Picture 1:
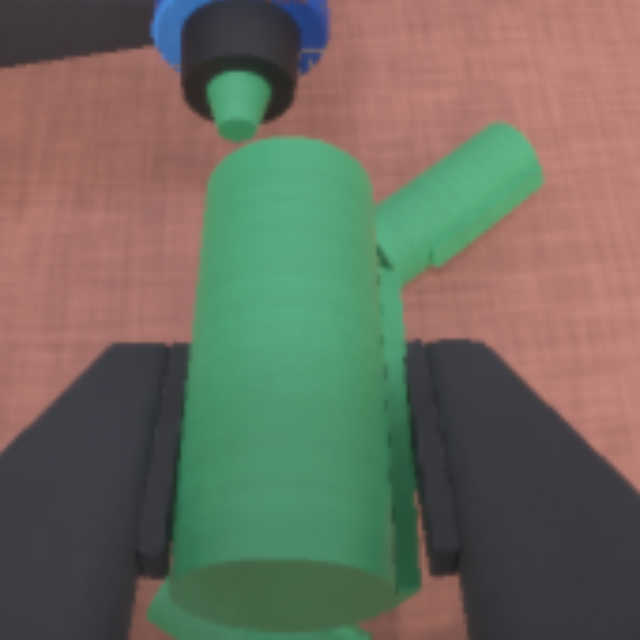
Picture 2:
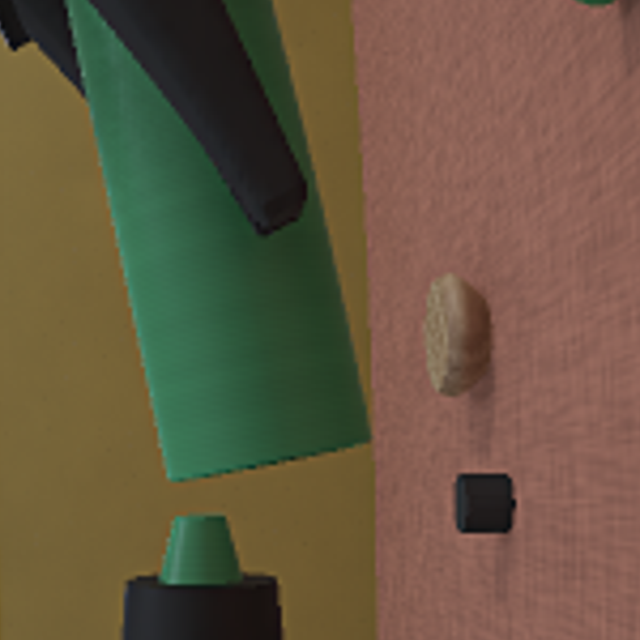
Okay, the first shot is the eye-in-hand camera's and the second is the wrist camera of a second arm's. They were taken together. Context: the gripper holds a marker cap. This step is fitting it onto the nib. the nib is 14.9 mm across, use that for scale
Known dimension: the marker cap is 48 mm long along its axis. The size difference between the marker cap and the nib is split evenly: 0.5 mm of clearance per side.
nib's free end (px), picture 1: x=237, y=130
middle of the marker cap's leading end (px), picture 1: x=289, y=196
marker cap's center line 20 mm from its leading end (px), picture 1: x=287, y=337
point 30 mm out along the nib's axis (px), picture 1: x=229, y=379
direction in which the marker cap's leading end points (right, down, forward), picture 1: [0.02, -0.65, 0.76]
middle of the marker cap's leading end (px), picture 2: x=270, y=461
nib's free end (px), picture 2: x=200, y=516
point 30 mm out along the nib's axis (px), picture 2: x=193, y=177
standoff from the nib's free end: 5 mm
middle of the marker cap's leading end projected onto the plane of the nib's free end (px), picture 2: x=271, y=511
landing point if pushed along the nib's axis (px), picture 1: x=289, y=163

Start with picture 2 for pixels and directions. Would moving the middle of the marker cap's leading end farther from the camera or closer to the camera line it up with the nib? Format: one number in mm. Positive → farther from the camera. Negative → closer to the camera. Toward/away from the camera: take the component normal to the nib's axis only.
-6

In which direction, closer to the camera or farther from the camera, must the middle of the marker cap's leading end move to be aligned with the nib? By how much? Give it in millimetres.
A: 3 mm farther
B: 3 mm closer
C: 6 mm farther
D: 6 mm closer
D
